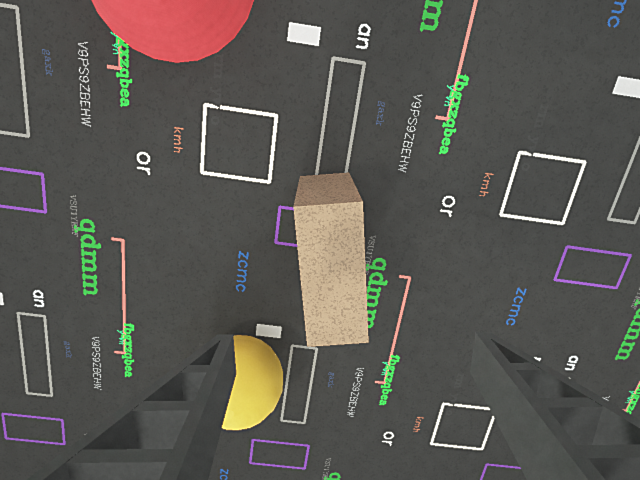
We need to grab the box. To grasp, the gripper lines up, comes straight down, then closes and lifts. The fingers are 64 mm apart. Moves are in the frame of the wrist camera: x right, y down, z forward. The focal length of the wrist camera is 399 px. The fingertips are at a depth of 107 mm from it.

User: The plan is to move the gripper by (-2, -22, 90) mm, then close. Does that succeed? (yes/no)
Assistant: yes

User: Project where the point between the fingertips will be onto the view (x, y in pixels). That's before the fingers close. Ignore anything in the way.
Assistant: (333, 257)
